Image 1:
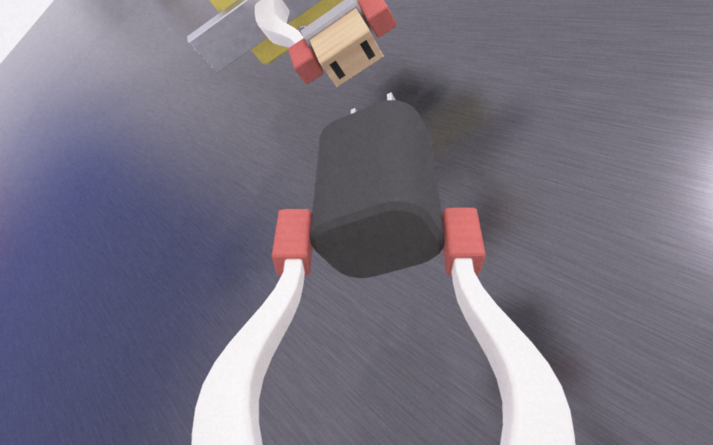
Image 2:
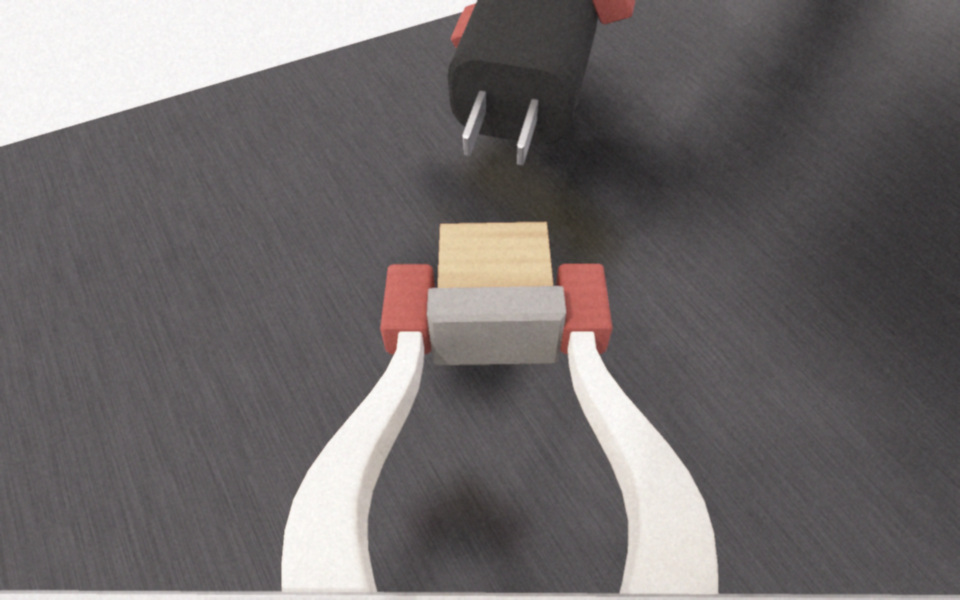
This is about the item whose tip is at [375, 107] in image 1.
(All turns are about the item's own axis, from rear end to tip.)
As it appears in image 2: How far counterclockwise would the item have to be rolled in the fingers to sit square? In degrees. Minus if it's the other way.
26.2
